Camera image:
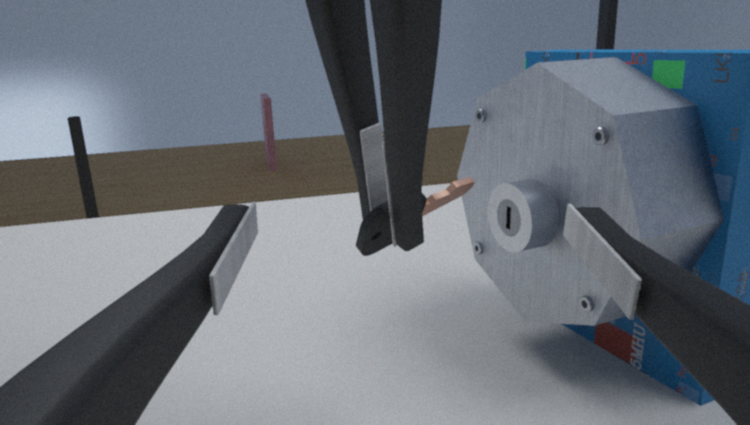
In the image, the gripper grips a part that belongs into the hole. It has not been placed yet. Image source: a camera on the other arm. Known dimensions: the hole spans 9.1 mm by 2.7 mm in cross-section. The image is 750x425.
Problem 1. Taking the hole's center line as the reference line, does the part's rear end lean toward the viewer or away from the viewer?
toward
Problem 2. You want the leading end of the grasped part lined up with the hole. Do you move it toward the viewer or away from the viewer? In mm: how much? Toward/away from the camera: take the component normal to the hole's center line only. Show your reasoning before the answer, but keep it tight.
Tip at (471, 181), hole at (508, 217)
Gap along the axis ≈ 22.5 mm
Pushed straight in, it lands at (523, 173)
Its miss has a component of 22.2 px toward the viewer
Scale that way ≈ 1.65 px/mm
Offset = 22.2 / 1.65 = 13.5 mm
So: 13.5 mm away
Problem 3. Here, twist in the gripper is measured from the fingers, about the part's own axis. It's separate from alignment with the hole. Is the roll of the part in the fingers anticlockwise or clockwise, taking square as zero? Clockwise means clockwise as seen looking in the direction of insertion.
clockwise
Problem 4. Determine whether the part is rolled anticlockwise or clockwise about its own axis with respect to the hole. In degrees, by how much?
38° clockwise
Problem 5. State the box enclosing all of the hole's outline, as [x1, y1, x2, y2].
[506, 205, 511, 229]
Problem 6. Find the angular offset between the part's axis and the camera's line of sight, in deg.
54
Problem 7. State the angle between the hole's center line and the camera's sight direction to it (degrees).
54
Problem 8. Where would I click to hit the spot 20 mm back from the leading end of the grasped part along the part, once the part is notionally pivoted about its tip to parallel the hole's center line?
(422, 189)
